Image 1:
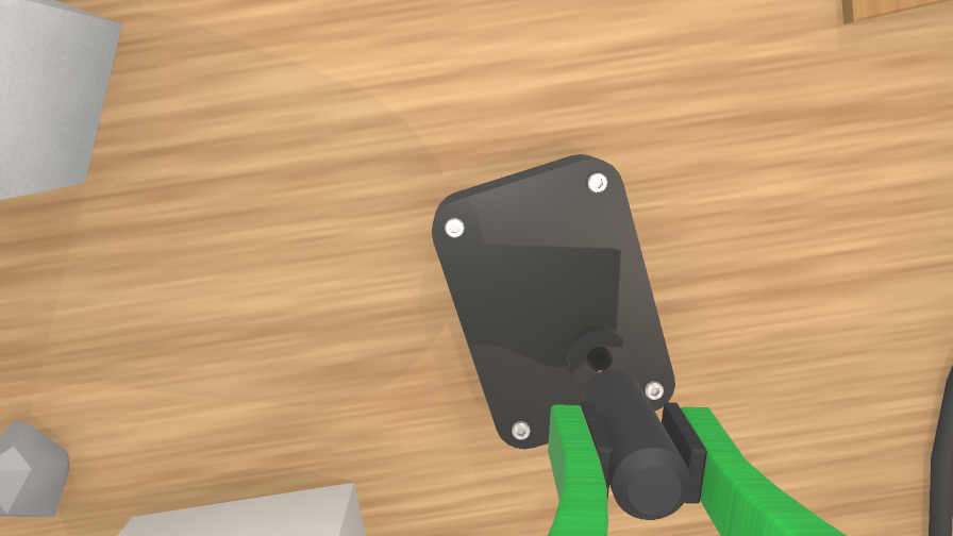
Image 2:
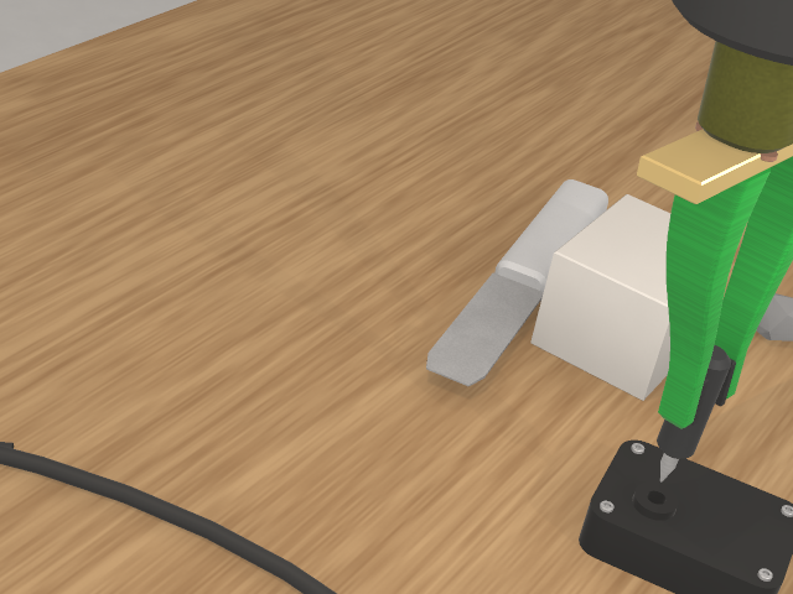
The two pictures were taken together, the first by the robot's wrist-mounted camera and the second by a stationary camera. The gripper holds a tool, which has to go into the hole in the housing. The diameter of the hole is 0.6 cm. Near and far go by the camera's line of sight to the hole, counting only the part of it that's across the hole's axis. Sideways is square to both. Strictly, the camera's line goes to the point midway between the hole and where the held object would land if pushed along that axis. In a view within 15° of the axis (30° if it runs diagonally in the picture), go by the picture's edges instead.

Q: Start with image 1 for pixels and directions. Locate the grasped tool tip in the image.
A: (599, 371)
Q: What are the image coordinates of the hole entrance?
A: (599, 359)
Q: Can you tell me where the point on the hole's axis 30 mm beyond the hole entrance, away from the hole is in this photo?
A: (631, 415)
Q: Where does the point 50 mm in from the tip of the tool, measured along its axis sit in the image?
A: (653, 488)
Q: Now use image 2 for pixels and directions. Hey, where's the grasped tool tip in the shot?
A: (661, 481)
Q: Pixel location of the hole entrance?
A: (656, 497)
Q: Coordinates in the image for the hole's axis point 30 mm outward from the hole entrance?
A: (682, 424)
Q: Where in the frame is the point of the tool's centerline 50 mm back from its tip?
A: (712, 354)
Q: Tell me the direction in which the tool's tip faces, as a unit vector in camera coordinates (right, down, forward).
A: [-0.19, 0.81, 0.56]
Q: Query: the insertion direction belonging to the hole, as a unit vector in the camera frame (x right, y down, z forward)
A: [-0.15, 0.81, 0.57]
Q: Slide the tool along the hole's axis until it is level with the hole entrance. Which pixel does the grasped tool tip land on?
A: (656, 494)
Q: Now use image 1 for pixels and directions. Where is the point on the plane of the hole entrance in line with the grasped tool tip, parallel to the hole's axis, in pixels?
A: (594, 362)
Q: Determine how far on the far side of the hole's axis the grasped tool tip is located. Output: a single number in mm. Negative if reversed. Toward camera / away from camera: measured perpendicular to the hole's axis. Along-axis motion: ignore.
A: 0.2
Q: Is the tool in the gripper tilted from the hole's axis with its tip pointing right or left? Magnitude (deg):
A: Right, 1°
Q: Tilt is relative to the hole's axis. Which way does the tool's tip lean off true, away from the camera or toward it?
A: Away
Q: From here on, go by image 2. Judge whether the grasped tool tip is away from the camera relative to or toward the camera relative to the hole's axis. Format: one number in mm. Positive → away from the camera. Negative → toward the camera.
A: 1.2
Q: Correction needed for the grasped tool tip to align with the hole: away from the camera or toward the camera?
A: Toward
